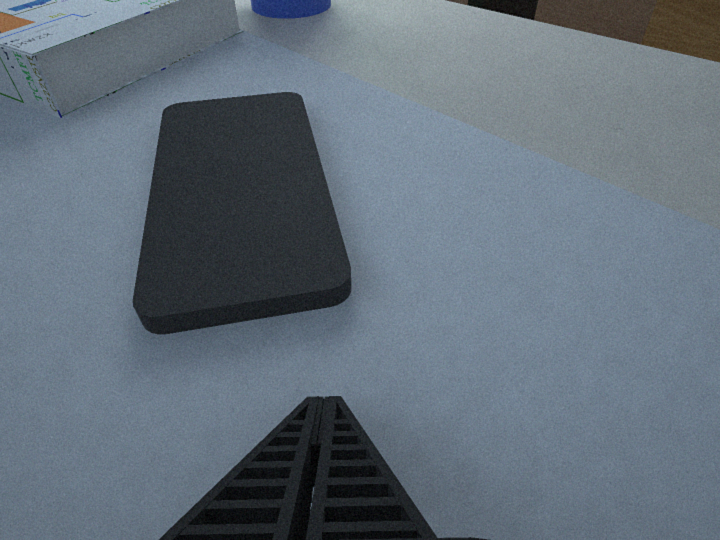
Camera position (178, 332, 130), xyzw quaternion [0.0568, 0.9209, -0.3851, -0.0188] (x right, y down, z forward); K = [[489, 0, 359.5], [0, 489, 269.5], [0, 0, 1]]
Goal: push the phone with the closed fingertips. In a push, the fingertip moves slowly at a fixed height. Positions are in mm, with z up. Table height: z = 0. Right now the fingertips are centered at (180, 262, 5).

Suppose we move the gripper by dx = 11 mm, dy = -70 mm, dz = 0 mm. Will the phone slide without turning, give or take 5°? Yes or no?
Yes

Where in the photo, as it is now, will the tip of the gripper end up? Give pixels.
(282, 251)

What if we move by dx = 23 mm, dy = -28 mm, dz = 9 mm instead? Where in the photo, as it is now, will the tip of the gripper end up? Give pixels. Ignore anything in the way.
(242, 325)

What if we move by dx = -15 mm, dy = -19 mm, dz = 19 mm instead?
(370, 312)

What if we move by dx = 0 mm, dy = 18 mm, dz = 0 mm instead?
(329, 479)

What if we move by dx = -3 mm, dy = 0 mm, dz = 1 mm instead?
(336, 411)

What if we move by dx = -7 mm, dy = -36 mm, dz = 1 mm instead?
(336, 311)
